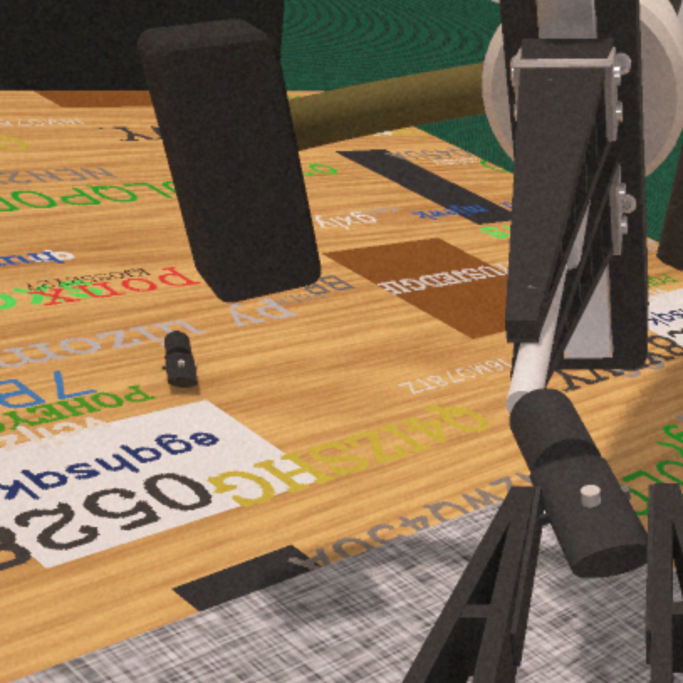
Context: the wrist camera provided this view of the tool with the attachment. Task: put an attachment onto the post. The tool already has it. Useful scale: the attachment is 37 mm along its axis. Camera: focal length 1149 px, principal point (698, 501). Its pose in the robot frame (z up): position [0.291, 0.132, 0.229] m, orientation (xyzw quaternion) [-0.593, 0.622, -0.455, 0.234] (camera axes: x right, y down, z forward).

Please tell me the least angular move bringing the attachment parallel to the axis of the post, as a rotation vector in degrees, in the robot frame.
[1, -4, -18]
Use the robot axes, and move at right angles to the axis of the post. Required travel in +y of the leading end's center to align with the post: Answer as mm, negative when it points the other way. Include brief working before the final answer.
Move right ≈ -3.0 mm, along [-0.16, -0.99, 0.00]
Move away from the camera ≈ -0.3 mm, along [0.07, -0.01, -1.00]
y: -3.0 × -0.99 + -0.3 × -0.01 = 3.0 mm
Final answer: +3.0
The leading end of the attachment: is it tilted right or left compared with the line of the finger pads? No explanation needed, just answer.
left
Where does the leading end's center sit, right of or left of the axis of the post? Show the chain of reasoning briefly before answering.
Leading end at (541, 417), post at (523, 405)
Gap along the axis ≈ 1.6 mm
Pushed straight on, it lands at (542, 411)
Its miss has a component of 20.4 px right
Scale that way ≈ 6.87 px/mm
Offset = 20.4 / 6.87 = 3.0 mm
Final answer: right
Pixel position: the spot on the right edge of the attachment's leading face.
(573, 418)
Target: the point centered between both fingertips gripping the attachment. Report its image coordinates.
(596, 500)
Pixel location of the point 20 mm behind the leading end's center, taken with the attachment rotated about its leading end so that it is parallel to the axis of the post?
(527, 491)
